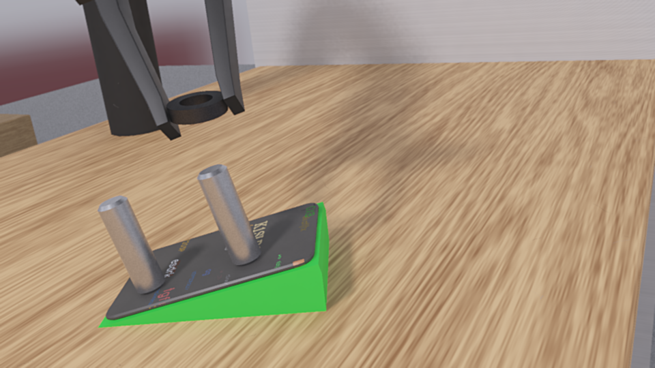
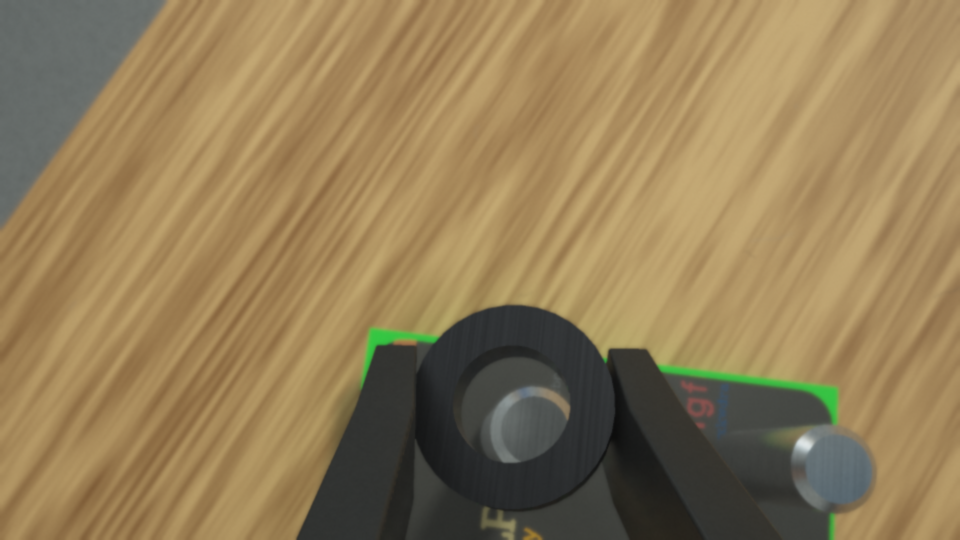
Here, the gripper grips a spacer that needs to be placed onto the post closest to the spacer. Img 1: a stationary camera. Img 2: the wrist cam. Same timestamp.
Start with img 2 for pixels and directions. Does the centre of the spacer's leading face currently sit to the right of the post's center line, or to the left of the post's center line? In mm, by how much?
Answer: 6.0 mm left

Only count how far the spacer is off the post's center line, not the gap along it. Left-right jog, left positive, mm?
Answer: -6.0 mm

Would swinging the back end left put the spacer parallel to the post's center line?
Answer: no

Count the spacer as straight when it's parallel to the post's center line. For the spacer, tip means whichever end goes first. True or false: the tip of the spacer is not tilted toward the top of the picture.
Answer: True

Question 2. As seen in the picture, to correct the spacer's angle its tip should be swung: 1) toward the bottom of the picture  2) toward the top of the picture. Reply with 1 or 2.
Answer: 2

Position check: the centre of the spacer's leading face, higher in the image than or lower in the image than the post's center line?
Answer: higher
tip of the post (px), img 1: (210, 169)
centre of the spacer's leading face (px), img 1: (199, 114)
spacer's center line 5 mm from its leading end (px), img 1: (197, 105)
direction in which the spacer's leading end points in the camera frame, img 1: [0.14, 0.90, 0.42]
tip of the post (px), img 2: (535, 430)
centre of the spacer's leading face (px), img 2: (516, 411)
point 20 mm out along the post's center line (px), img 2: (547, 427)
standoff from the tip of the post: 30.1 mm
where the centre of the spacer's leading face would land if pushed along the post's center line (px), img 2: (504, 419)
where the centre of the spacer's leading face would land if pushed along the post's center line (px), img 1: (220, 166)
